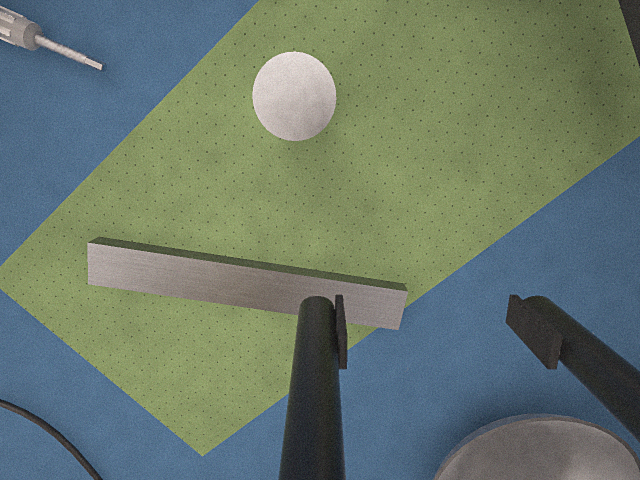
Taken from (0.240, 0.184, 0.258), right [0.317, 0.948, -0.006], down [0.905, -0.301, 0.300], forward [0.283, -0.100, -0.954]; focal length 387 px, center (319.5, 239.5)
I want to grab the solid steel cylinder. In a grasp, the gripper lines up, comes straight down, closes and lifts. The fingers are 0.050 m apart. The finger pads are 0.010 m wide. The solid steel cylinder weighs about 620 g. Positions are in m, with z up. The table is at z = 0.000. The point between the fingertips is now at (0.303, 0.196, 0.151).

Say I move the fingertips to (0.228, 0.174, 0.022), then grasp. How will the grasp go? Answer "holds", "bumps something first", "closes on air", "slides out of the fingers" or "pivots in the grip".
holds

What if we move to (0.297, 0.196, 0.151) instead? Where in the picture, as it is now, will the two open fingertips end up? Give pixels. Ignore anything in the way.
(337, 293) and (503, 293)

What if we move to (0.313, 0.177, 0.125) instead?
(298, 313) and (429, 313)
